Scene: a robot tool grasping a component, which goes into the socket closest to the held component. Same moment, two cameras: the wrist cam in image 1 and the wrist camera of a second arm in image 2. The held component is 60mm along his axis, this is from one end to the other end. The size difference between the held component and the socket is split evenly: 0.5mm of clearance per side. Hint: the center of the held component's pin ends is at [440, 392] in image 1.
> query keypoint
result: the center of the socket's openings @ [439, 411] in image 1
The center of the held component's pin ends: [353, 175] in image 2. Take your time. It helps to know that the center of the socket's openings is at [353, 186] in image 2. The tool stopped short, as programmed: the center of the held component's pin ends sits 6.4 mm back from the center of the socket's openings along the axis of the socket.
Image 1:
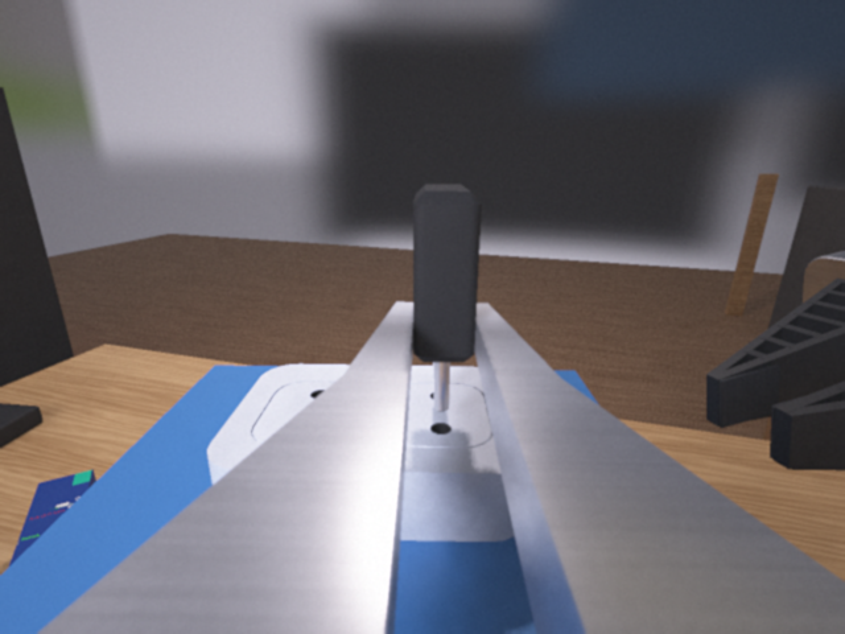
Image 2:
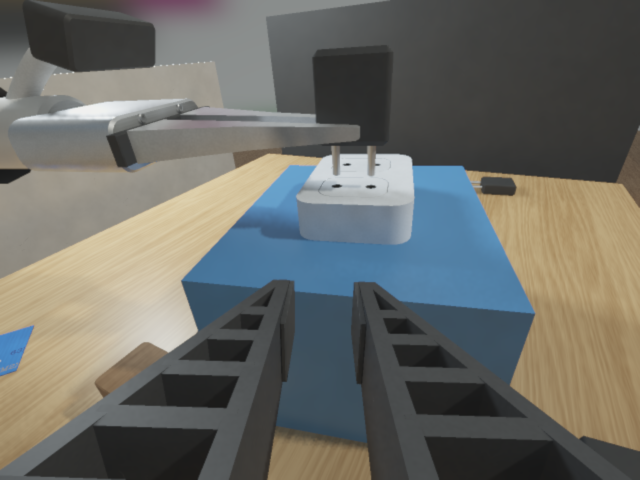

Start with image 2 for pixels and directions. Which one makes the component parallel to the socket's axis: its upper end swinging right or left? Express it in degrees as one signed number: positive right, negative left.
0

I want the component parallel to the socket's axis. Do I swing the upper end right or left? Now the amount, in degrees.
0°

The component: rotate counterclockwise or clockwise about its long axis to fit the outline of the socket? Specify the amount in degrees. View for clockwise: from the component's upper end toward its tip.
0°

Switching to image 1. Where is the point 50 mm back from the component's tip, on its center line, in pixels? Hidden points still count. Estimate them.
[444, 227]

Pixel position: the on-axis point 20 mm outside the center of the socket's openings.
[441, 352]

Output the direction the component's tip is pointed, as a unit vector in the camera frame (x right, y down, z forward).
[-0.01, 0.94, 0.33]

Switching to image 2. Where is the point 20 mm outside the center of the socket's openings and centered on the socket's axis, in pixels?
[353, 150]

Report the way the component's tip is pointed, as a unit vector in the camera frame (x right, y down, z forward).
[0.06, 0.87, 0.50]

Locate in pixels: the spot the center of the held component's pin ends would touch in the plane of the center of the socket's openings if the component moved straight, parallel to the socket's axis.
[353, 186]

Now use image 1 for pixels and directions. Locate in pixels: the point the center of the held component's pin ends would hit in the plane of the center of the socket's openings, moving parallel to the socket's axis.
[439, 411]
